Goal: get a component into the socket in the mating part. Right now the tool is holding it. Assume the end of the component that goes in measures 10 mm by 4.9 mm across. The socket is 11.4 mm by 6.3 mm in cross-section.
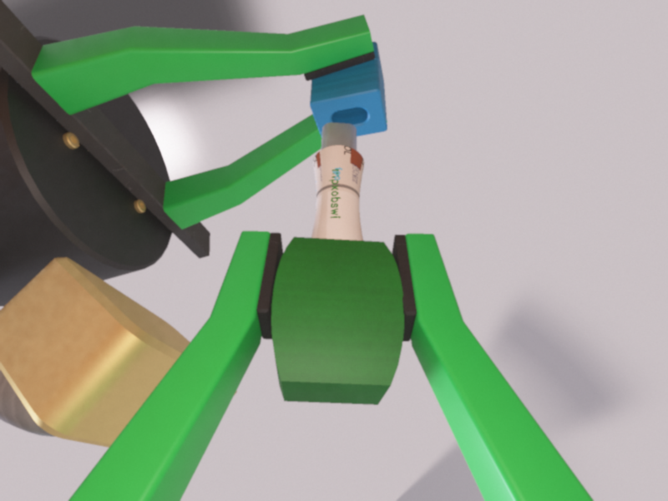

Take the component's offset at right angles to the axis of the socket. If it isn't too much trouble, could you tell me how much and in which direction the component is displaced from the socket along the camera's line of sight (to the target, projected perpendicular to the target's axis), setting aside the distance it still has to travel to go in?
4 mm toward the camera
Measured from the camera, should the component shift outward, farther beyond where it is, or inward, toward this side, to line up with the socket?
Outward
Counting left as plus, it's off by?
3 mm
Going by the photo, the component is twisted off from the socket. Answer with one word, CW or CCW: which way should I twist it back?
CCW
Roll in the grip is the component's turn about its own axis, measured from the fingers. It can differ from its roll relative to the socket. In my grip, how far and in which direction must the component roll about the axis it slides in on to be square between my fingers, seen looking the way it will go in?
4° counterclockwise
